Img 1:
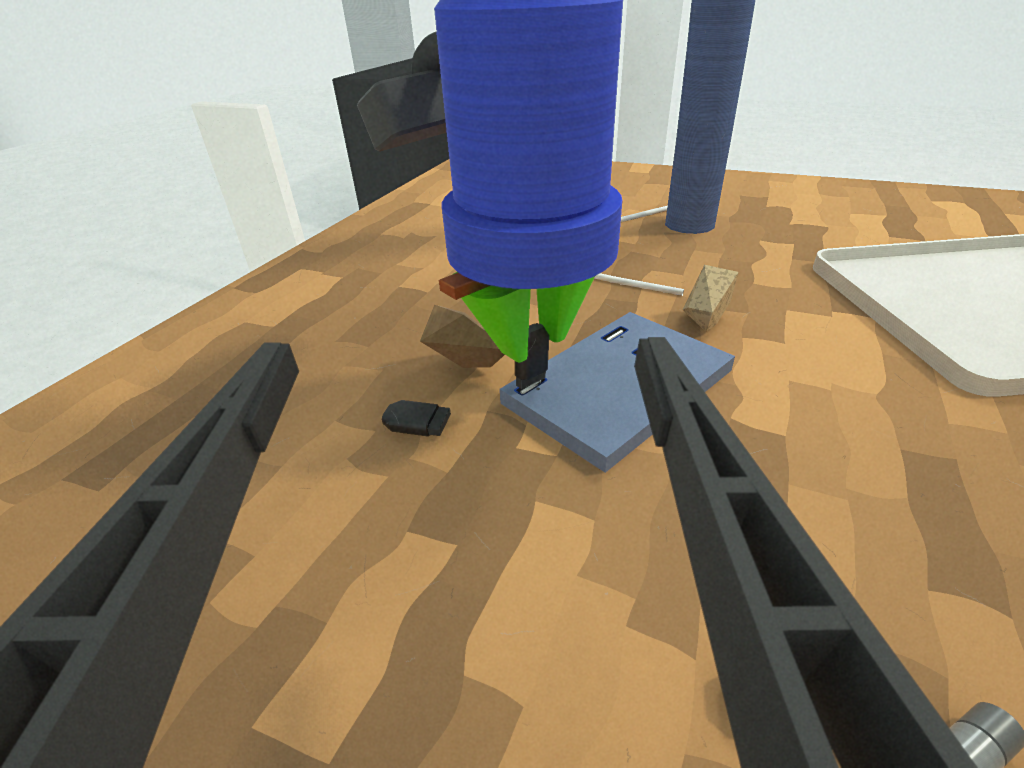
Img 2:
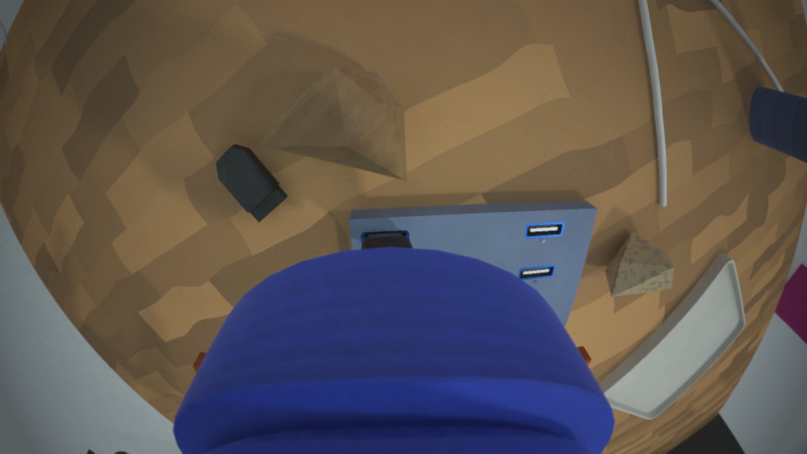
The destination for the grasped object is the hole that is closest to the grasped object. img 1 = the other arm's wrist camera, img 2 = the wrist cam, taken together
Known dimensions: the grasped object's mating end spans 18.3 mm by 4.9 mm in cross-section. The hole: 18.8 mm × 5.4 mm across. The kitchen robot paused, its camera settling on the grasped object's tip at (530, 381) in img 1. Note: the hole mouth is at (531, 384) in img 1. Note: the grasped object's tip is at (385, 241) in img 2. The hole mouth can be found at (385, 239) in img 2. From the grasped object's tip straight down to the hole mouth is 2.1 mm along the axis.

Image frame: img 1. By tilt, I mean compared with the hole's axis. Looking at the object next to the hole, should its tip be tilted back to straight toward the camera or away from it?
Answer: Its tip should be tilted back away from the camera.

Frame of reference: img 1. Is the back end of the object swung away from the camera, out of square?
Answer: Yes

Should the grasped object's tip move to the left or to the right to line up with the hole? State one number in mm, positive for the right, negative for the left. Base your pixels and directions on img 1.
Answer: 0.0

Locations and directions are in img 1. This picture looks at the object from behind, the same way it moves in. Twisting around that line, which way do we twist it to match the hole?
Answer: Counterclockwise.

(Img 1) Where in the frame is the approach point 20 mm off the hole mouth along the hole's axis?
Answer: (530, 355)

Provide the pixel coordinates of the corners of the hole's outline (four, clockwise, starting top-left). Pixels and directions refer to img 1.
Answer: (515, 390), (539, 375), (546, 379), (522, 394)

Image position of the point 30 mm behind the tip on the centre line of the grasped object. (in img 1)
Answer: (532, 333)

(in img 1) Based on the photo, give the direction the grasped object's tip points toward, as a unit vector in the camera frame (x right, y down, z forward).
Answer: [-0.01, 0.84, 0.54]

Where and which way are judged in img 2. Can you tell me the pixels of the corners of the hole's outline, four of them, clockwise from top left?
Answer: (362, 234), (406, 232), (407, 243), (364, 245)

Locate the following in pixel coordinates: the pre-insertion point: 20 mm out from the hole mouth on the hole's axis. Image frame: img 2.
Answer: (384, 263)

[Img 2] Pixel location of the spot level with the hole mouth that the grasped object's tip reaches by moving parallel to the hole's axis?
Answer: (385, 239)

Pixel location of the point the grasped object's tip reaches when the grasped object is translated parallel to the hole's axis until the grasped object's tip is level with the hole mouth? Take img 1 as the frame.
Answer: (531, 384)
